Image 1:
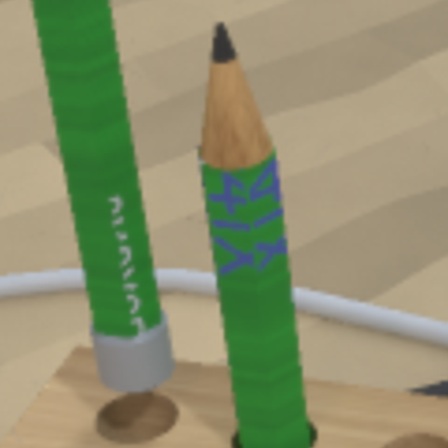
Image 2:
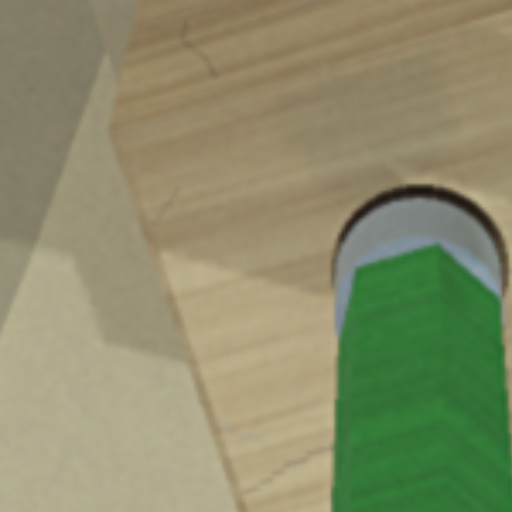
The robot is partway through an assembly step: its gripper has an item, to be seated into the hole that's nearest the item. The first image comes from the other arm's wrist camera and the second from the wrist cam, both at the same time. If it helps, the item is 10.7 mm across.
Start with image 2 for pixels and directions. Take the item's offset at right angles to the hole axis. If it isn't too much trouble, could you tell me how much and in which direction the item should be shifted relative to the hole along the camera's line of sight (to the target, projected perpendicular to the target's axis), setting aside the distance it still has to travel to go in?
1.8 mm away from the camera

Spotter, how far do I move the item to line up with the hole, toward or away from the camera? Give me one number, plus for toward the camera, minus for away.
-1.8 mm
